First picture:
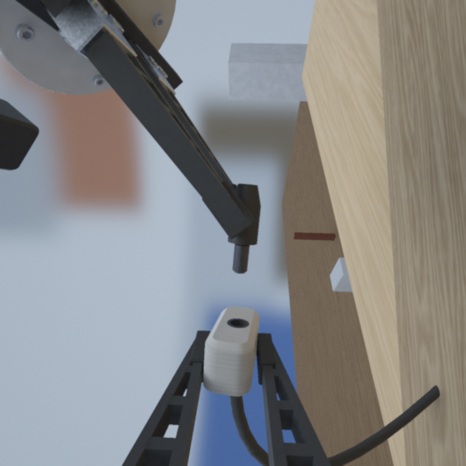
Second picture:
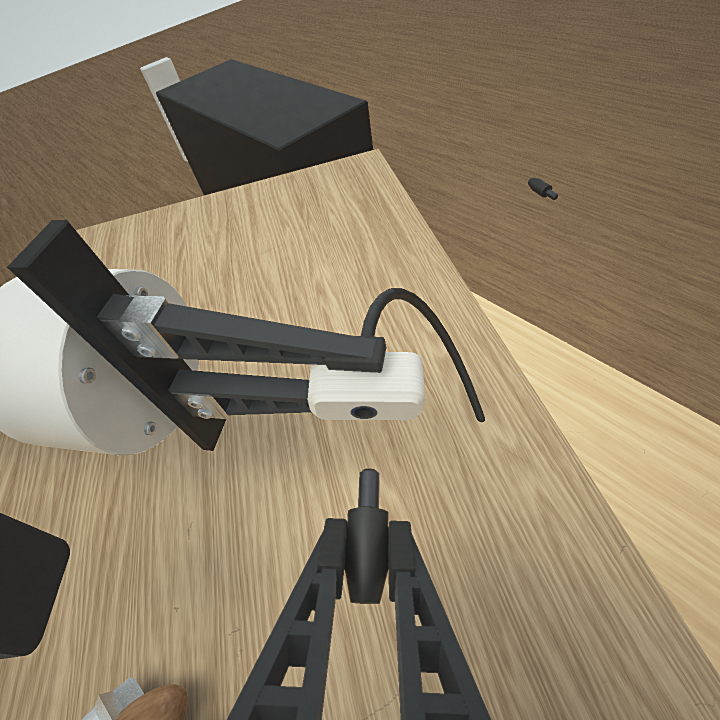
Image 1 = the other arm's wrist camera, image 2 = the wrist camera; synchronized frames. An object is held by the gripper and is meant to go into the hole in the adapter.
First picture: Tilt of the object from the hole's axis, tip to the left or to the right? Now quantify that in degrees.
2° left
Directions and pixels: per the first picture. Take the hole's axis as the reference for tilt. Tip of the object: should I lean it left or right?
Right.
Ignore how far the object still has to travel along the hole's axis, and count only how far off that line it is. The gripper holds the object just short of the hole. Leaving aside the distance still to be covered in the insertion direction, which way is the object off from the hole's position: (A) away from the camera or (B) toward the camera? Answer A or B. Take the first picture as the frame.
A
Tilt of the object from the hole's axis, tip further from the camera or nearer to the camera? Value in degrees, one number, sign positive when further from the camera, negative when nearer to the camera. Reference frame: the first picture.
2
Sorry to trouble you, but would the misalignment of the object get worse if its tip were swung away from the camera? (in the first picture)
Yes
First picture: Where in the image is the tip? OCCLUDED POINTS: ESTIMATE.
(239, 272)
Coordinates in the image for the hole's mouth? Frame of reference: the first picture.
(238, 323)
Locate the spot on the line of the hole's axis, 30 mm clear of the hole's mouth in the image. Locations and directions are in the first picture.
(243, 241)
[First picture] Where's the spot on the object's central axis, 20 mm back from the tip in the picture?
(244, 217)
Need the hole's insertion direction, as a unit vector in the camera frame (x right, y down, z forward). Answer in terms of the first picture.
[-0.06, 0.99, 0.11]
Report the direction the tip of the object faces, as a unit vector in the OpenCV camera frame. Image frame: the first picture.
[-0.09, 0.99, 0.15]
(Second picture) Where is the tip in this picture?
(369, 470)
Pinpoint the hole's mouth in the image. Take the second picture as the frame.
(363, 412)
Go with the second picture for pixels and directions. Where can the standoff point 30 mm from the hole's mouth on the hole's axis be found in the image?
(362, 515)
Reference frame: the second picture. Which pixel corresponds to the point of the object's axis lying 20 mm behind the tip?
(366, 550)
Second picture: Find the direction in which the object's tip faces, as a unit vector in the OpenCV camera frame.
[0.04, -0.84, 0.55]
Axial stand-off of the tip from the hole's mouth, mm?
18.4 mm
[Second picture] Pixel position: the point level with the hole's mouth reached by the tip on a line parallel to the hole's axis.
(369, 411)
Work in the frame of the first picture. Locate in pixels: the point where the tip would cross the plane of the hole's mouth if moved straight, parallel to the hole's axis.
(236, 320)
